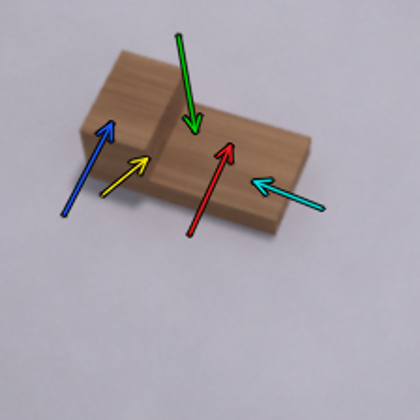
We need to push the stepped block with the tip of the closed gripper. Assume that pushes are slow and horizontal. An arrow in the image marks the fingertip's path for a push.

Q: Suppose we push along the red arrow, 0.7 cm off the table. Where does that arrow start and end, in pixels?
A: From [189, 234] to [230, 145]

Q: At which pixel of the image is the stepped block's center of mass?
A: [175, 141]

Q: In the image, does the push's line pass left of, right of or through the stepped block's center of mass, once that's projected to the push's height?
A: Right of it

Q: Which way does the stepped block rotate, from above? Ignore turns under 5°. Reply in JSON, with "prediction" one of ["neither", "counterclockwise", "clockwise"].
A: {"prediction": "counterclockwise"}
